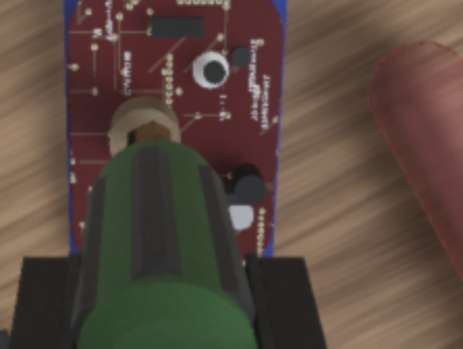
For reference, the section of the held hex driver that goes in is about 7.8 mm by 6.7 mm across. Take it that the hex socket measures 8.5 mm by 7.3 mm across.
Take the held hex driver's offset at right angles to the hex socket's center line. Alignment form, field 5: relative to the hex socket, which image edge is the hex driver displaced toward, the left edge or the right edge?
Right edge

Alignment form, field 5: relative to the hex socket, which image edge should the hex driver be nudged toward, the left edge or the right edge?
Left edge

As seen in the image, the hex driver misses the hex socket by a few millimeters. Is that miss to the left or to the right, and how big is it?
To the right, 1.6 mm

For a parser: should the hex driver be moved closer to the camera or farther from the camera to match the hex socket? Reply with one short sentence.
It should be moved farther from the camera.

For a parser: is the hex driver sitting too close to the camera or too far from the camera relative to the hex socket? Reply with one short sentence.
It is too close to the camera.
